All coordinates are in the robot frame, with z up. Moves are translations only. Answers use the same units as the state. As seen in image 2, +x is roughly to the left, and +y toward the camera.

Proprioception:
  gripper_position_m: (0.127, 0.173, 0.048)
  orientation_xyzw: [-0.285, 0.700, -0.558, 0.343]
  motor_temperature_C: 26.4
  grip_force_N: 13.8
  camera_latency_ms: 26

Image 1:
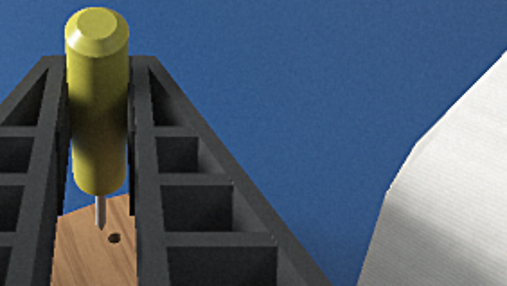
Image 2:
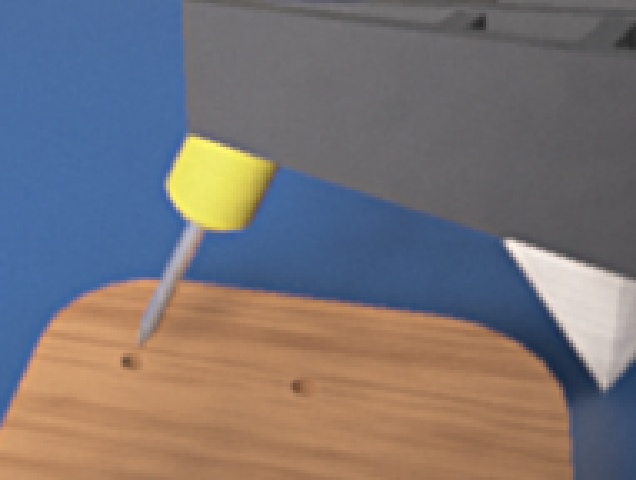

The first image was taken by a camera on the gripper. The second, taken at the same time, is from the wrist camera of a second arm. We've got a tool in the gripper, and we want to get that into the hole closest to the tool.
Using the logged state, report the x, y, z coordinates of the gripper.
(0.127, 0.173, 0.048)

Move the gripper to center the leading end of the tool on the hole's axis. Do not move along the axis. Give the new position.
(0.127, 0.170, 0.048)

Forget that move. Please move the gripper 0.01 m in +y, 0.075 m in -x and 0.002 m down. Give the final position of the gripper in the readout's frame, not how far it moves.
(0.052, 0.183, 0.046)
